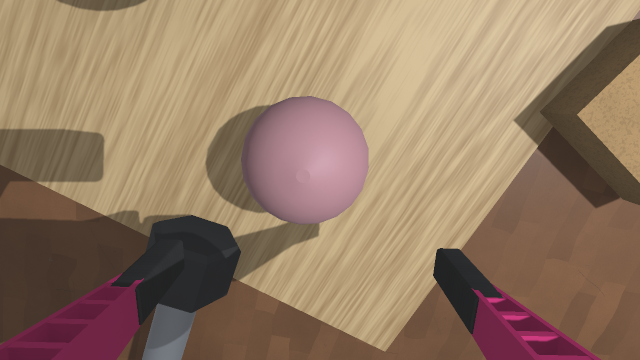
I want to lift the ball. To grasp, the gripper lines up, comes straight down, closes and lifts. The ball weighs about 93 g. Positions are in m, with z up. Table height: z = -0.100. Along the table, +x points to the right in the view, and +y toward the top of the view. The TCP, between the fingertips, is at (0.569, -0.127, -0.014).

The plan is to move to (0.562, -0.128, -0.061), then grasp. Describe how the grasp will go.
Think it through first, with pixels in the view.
Open fingertips: (205, 215) and (391, 221)
Their height above the table: 0.039 m
Way in: clear.
The fingers overlap it by 0.016 m from their tips.
They meet a corner or a slope.
That's too steep for friction to hold.
Answer: It slips out as the fingers close.

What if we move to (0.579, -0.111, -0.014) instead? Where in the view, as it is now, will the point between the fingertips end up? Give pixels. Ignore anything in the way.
(335, 220)

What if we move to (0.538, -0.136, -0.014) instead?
(234, 279)
